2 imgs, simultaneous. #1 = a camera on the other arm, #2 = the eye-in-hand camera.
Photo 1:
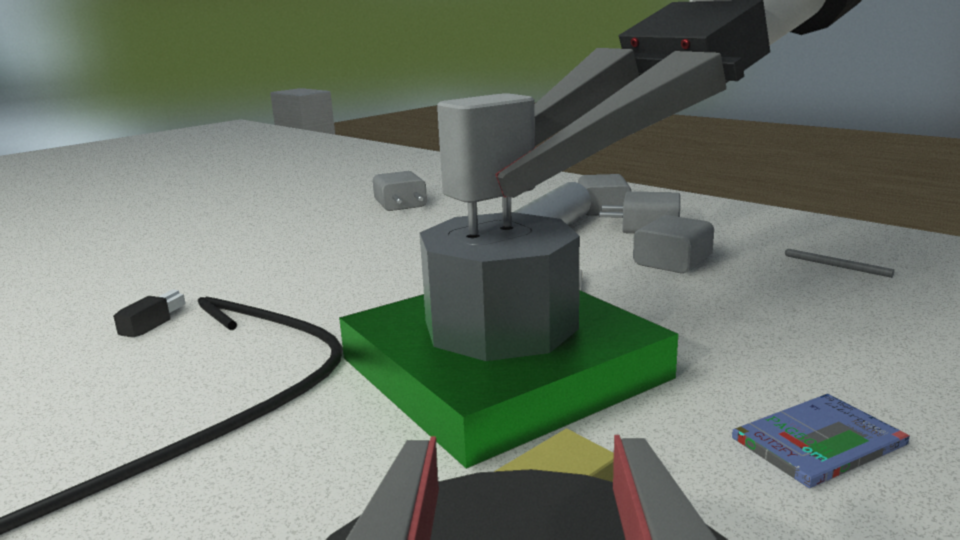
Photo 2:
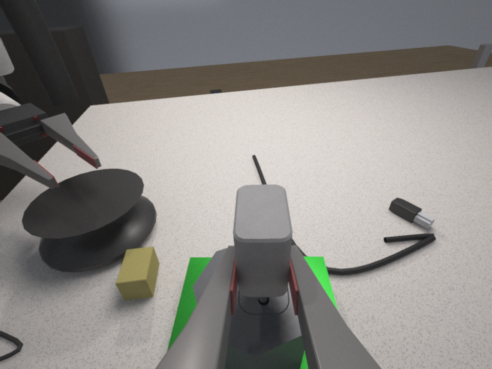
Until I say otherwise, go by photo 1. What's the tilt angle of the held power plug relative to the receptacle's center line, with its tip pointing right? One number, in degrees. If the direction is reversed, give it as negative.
0
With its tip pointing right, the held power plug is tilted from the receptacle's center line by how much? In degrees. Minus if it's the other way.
0
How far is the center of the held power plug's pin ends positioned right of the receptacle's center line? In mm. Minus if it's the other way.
0.3
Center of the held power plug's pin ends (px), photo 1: (490, 230)
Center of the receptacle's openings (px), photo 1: (490, 232)
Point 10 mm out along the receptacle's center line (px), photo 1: (489, 211)
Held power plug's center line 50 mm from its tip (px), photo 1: (486, 121)
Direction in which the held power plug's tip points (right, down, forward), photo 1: [0.04, 0.94, 0.35]
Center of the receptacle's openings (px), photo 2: (263, 285)
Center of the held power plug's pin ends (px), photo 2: (262, 284)
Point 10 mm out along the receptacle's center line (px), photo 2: (263, 274)
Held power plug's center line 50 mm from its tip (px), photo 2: (261, 223)
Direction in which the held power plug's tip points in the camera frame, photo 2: [0.04, 0.81, 0.58]
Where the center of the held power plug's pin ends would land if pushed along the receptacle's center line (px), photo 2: (262, 285)
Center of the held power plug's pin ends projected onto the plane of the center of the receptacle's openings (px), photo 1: (490, 232)
